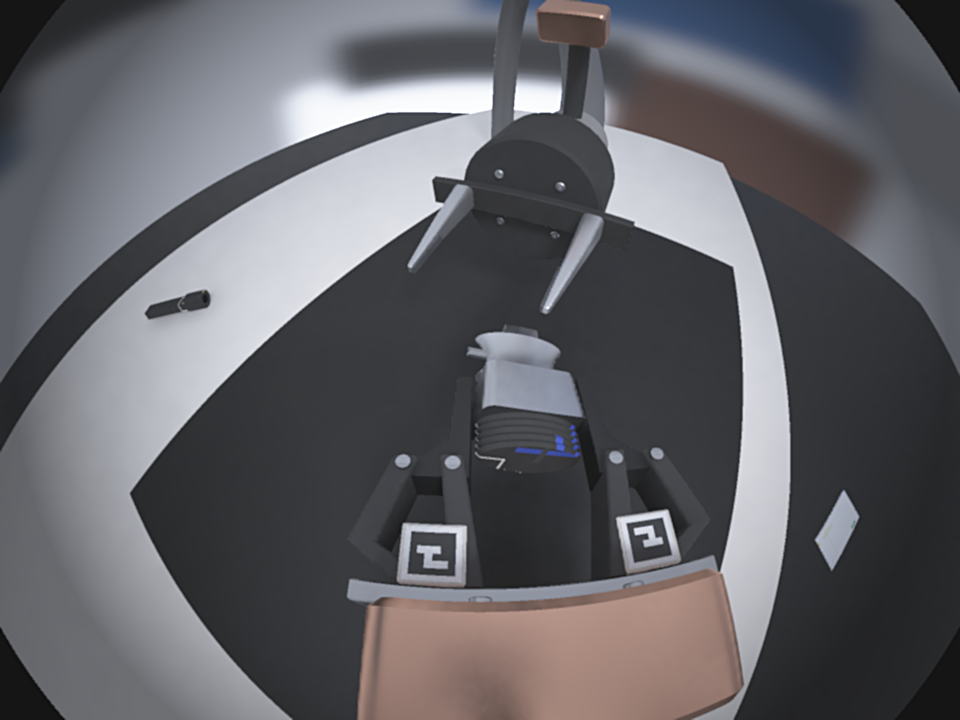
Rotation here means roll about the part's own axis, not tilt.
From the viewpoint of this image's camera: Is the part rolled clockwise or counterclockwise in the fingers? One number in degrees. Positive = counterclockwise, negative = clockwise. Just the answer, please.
-15

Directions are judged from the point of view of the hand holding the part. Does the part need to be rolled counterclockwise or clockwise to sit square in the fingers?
Counterclockwise
